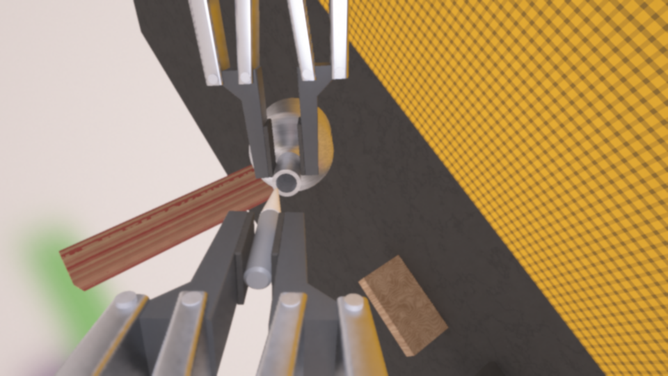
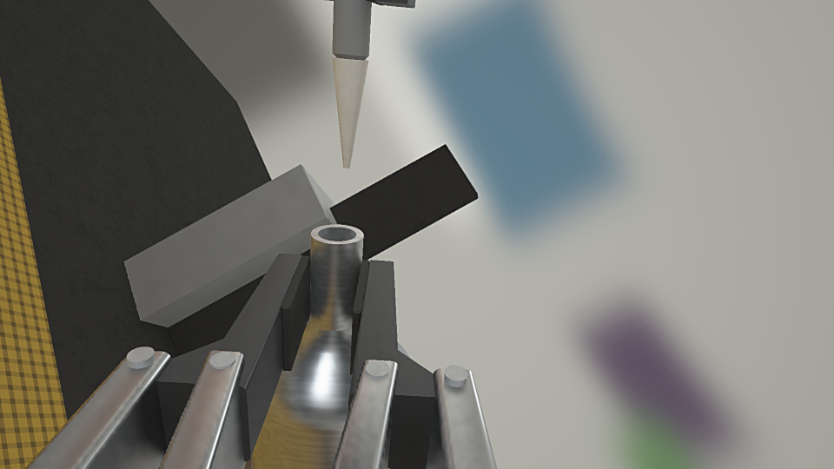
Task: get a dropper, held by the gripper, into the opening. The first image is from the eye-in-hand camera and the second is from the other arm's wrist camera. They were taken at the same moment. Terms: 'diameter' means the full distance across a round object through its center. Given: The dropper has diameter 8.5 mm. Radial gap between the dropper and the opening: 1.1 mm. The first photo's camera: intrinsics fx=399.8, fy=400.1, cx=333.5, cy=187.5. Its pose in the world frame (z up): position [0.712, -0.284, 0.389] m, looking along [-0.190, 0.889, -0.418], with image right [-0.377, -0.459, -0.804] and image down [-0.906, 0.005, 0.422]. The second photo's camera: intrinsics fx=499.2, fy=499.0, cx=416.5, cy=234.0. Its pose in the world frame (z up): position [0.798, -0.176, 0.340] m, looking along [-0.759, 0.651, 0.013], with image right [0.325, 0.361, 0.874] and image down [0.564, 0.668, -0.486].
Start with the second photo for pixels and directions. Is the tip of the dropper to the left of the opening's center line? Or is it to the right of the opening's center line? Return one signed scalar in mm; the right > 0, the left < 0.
1.9
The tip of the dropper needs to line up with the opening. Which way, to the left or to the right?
left
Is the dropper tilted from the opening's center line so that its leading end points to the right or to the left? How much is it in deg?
0 degrees
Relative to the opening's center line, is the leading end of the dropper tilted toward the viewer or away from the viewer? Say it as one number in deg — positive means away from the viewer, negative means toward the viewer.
-1
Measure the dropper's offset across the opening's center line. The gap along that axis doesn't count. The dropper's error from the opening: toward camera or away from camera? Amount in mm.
Toward camera, 6.3 mm.
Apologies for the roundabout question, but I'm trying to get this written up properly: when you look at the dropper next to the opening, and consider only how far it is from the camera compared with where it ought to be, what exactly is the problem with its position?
It's too close to the camera
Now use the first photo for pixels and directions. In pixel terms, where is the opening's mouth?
[286, 183]
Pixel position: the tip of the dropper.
[276, 189]
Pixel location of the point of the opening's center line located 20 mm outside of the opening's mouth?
[283, 200]
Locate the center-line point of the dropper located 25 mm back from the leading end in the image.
[270, 216]
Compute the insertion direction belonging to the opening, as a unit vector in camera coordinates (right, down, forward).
[-0.04, -0.41, 0.91]
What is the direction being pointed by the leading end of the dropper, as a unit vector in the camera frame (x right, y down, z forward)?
[-0.04, -0.42, 0.91]
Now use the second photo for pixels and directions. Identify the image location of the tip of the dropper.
[346, 167]
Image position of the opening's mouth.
[337, 233]
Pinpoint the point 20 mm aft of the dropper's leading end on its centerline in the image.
[349, 86]
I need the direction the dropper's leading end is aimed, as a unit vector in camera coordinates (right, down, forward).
[-0.09, 0.93, 0.36]
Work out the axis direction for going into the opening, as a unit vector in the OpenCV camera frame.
[-0.09, 0.93, 0.37]
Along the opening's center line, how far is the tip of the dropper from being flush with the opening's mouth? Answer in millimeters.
20.9 mm
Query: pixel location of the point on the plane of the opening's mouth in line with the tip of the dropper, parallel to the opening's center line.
[343, 243]
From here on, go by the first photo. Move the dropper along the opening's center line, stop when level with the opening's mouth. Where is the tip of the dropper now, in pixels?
[280, 172]
